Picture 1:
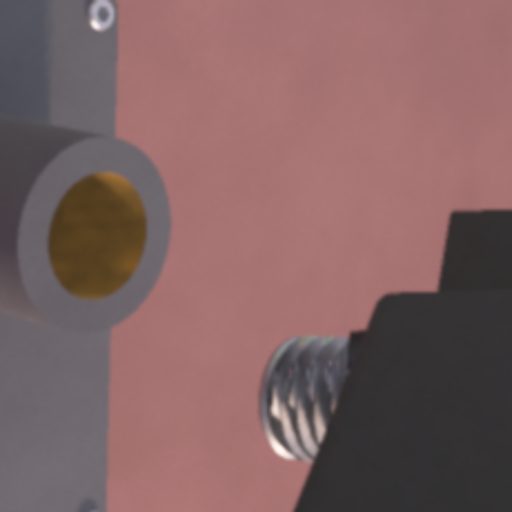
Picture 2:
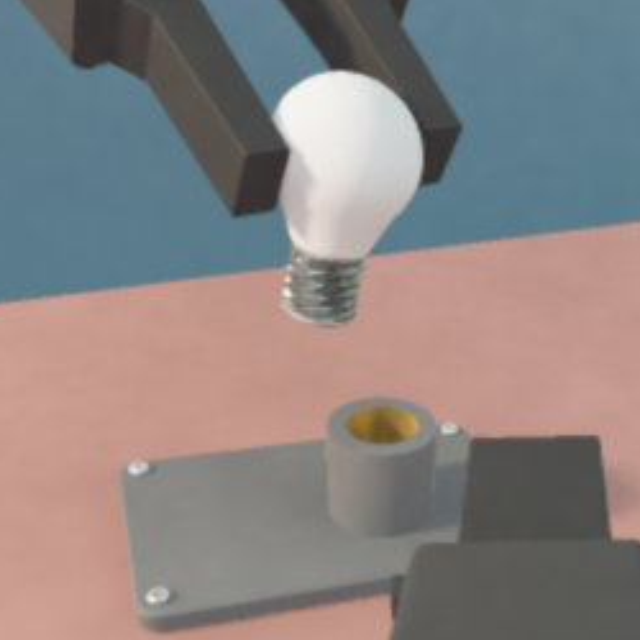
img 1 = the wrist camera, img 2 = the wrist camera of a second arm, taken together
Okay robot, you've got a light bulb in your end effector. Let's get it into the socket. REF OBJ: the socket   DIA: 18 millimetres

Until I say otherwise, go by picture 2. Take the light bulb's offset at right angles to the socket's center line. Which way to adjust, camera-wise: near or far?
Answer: Far.
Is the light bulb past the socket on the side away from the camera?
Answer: No
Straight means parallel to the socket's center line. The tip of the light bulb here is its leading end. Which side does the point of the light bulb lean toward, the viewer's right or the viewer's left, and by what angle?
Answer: The viewer's left, 10°
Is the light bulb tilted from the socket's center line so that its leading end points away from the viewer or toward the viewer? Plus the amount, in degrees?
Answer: toward, 1°
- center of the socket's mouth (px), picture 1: [99, 236]
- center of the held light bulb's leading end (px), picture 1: [295, 397]
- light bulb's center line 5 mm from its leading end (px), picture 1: [326, 399]
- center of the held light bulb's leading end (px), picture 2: [318, 311]
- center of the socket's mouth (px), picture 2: [382, 425]
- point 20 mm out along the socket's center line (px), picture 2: [382, 354]
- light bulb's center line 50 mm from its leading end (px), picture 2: [356, 91]
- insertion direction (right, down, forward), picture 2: [-0.09, 0.82, 0.57]
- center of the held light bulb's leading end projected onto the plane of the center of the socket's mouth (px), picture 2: [322, 436]
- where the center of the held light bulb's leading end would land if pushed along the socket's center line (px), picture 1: [108, 341]
